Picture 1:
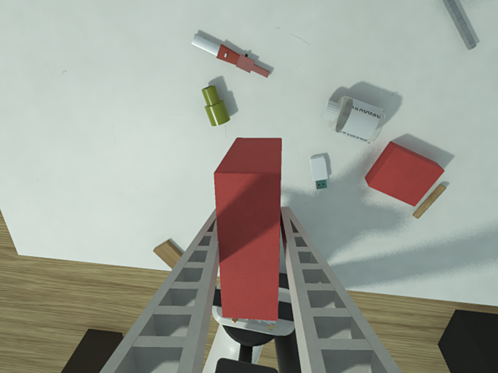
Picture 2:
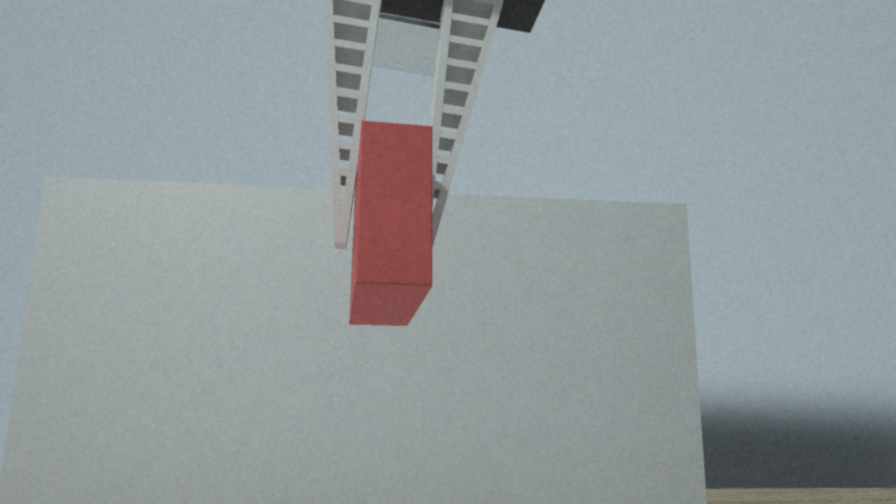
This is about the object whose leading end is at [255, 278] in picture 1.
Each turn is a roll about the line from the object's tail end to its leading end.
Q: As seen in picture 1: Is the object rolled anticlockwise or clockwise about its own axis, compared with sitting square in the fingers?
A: Clockwise
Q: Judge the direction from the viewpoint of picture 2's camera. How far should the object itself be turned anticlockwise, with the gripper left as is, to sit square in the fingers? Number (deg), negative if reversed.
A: -5.2
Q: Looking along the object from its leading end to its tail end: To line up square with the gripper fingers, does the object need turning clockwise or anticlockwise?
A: Clockwise
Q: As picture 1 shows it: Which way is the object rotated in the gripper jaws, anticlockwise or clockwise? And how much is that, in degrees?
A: 5.2 degrees clockwise
